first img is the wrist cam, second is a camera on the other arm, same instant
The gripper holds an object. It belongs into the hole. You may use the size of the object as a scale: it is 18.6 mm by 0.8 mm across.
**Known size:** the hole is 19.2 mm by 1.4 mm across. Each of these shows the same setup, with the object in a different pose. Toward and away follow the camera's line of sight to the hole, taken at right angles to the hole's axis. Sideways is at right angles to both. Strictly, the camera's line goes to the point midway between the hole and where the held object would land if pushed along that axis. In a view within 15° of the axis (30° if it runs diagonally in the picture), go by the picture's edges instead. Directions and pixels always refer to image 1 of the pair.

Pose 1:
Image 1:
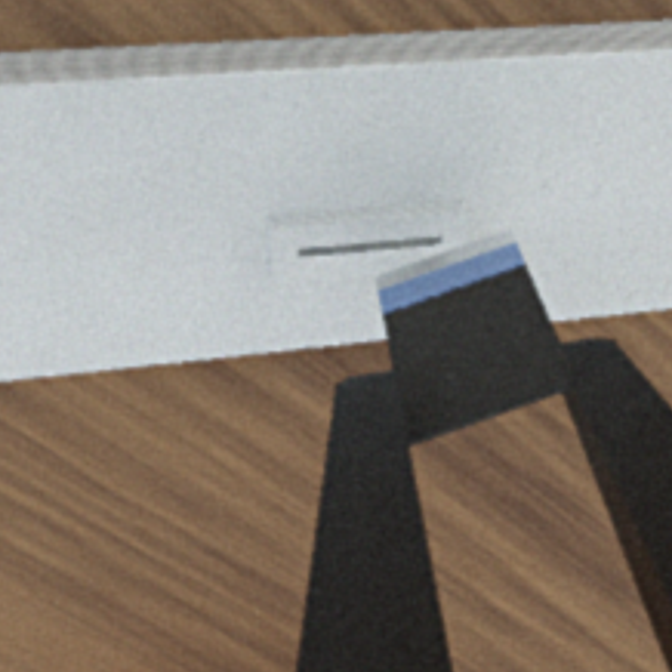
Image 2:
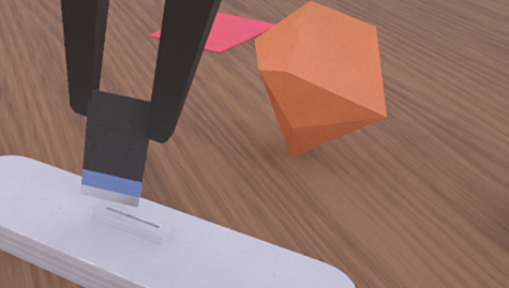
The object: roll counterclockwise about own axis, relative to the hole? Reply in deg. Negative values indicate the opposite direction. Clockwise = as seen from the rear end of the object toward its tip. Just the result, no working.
20.6
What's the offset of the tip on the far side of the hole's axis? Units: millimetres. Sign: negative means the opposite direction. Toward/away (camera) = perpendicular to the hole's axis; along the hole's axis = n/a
4
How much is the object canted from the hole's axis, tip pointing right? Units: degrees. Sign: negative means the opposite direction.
5.0
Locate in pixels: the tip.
[443, 255]
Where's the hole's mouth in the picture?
[371, 248]
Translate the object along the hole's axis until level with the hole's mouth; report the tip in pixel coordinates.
[438, 244]

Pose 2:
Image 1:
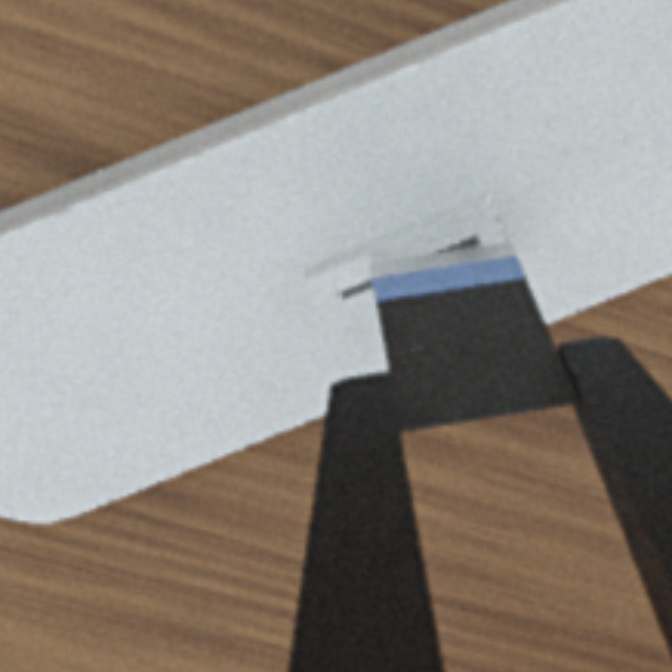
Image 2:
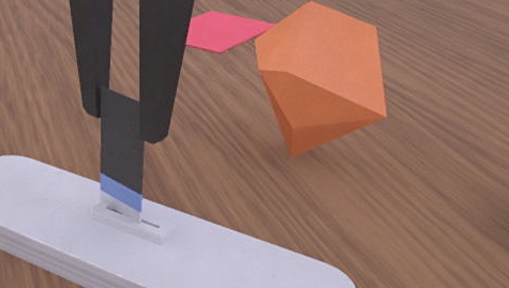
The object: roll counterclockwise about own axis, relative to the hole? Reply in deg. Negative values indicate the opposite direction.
-15.5
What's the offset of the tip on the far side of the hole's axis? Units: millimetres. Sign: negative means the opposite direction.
-1
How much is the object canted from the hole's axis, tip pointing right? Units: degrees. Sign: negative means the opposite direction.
-1.2
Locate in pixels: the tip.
[440, 255]
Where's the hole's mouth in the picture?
[409, 269]
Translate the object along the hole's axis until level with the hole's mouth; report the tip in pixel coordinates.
[440, 254]

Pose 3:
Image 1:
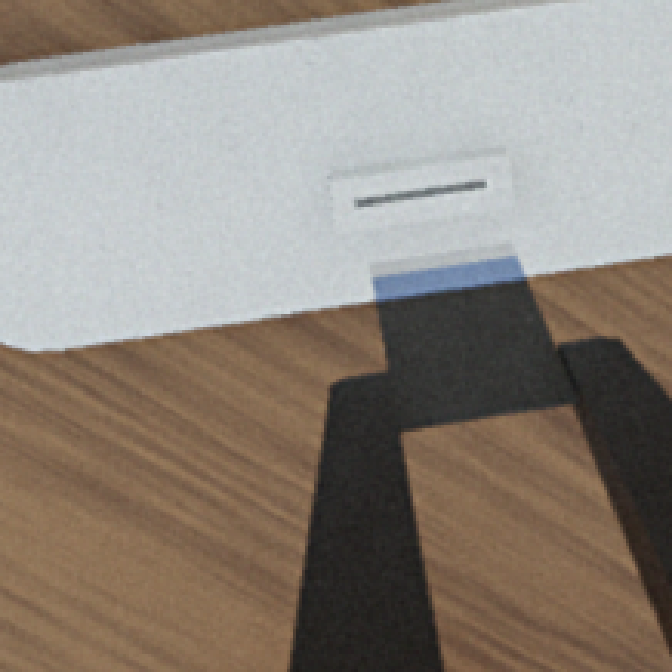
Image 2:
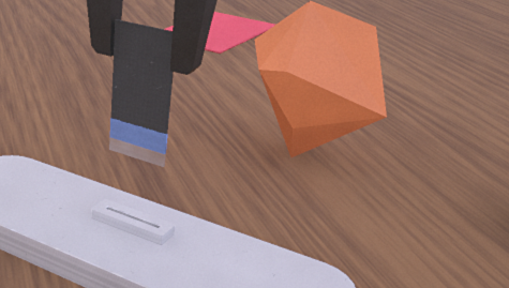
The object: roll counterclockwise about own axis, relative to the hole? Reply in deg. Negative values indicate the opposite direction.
0.0
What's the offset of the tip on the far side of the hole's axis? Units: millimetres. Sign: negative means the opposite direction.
0
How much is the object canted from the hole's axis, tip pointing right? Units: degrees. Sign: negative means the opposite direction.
0.0
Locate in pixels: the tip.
[440, 255]
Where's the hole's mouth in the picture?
[422, 194]
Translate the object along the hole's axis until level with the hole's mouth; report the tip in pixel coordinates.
[422, 194]

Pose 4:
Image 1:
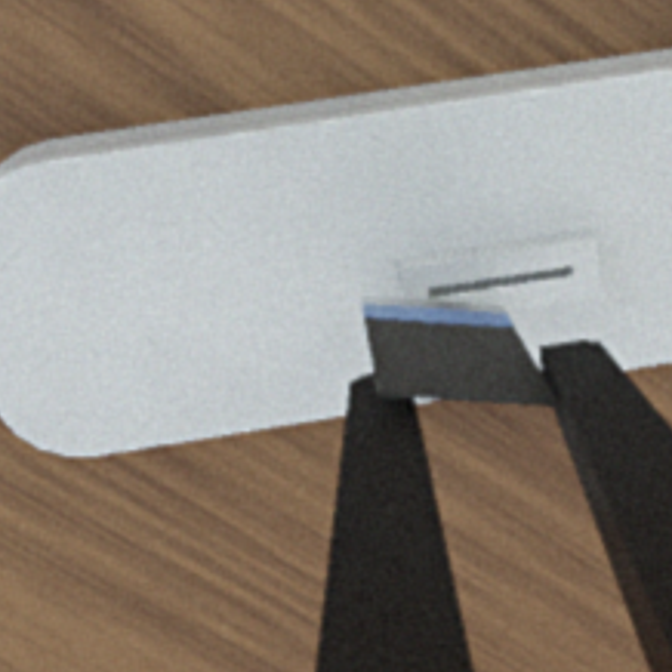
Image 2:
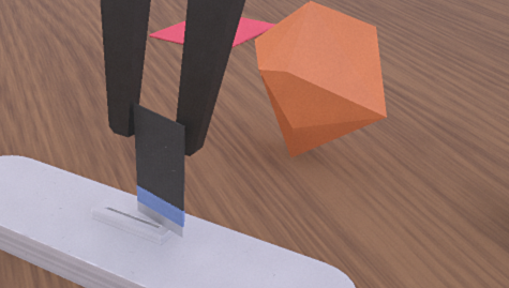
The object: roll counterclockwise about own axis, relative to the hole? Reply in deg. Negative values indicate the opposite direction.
-13.0
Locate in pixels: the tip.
[431, 303]
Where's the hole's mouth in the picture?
[501, 283]
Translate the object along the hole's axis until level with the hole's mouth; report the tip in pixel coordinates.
[431, 301]
